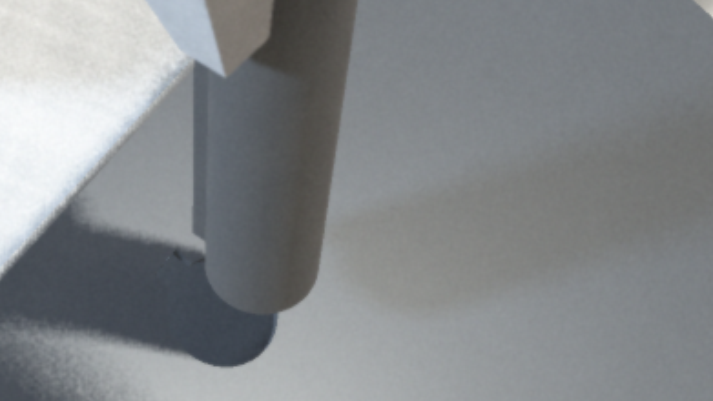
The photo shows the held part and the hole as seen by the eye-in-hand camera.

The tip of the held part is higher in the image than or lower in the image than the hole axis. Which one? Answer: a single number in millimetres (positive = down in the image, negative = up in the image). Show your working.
Leading end at (262, 263), hole at (222, 311)
Gap along the axis ≈ 11.8 mm
Pushed straight in, it lands at (231, 294)
Its miss has a component of 17.8 px up in the image
Scale that way ≈ 9.12 px/mm
Offset = 17.8 / 9.12 = 2.0 mm
Answer: -2.0
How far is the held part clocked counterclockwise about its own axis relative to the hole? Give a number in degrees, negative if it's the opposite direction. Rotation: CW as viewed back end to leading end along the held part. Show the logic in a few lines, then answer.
Across its leading end, its midline runs from (208, 227) to (315, 299)
Matched to the hole, that would run from (208, 227) to (315, 299)
So it's rolled about 0°
Answer: 0
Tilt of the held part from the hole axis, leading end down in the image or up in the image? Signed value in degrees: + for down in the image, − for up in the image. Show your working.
Leading end at (262, 263)
30 mm back along its center line: (275, 98)
If it were straight, that would be at (360, 163)
The difference has a component of 61.5 px up in the image
At about 11.12 px/mm, that's 61.5 / 11.12 = 5.5 mm
Its back end leans asin(5.5 / 30) = 11° that way, so its leading end points down in the image
Answer: 11
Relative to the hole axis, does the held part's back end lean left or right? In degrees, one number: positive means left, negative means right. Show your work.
Leading end at (262, 263)
30 mm back along its center line: (275, 98)
If it were straight, that would be at (360, 163)
The difference has a component of 80.6 px left
At about 11.39 px/mm, that's 80.6 / 11.39 = 7.1 mm
Its back end leans asin(7.1 / 30) = 14° that way, so its leading end points right
Answer: 14
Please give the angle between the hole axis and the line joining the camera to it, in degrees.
21°
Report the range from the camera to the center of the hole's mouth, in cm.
18.7 cm
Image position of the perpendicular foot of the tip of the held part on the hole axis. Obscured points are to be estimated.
(253, 281)
